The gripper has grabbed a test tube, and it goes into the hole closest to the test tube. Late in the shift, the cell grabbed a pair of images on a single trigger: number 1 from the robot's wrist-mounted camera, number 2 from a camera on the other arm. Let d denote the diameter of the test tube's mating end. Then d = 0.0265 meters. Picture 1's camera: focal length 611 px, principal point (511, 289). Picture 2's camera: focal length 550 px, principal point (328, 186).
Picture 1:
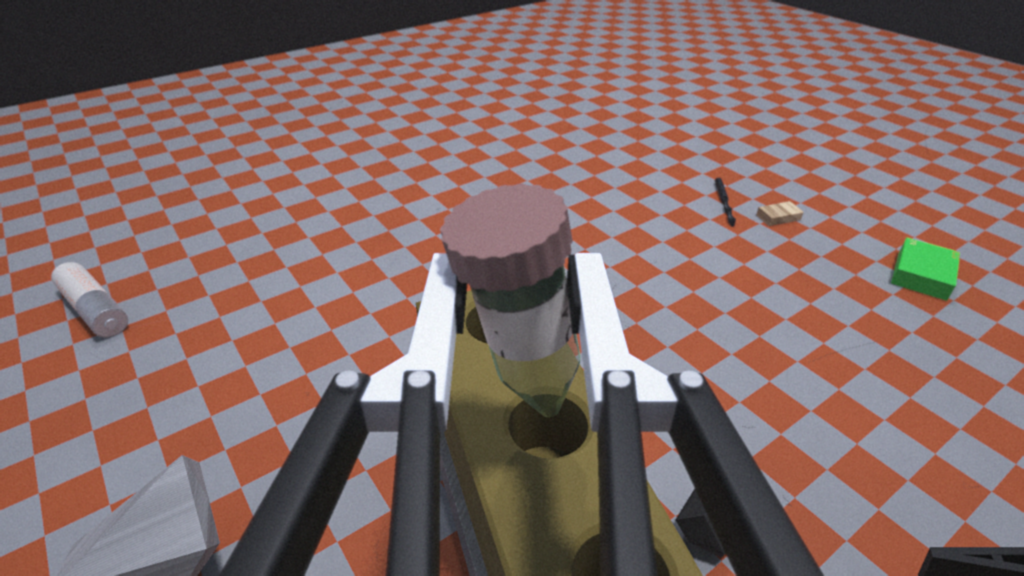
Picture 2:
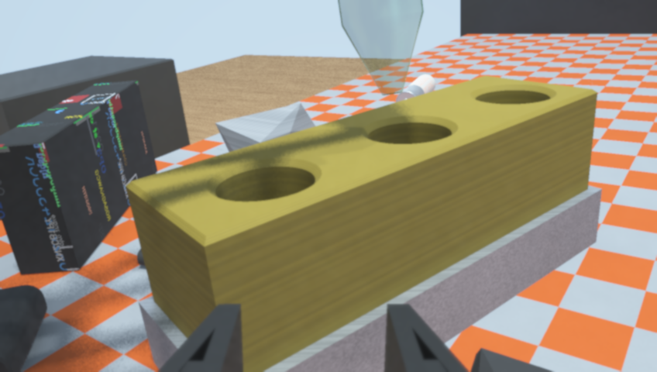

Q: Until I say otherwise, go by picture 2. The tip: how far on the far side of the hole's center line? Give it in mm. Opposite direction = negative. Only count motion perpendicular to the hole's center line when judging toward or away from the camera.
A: -2
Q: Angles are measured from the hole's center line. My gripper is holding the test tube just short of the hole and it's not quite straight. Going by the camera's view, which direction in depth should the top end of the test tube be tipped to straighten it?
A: Toward the camera
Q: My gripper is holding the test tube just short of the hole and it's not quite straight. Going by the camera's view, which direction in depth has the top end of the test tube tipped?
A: Away from the camera
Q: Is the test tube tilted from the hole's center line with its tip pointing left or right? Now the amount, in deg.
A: 5 deg right
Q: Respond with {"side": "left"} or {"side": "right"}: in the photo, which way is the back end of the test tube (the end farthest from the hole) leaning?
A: {"side": "left"}
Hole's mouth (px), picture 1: (548, 420)
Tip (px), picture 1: (549, 409)
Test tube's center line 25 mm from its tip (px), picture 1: (537, 358)
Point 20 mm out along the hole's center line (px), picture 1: (550, 382)
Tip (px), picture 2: (392, 93)
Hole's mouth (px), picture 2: (409, 128)
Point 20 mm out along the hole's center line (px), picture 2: (407, 70)
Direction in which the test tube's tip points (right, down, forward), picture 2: [0.16, 0.97, 0.20]
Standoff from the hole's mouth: 13 mm
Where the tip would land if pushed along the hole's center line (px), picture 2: (394, 131)
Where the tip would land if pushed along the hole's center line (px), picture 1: (548, 433)
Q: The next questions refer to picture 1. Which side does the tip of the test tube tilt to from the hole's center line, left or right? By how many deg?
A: 11 deg right
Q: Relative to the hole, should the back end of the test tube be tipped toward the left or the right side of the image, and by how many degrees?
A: Toward the right side, 11 degrees
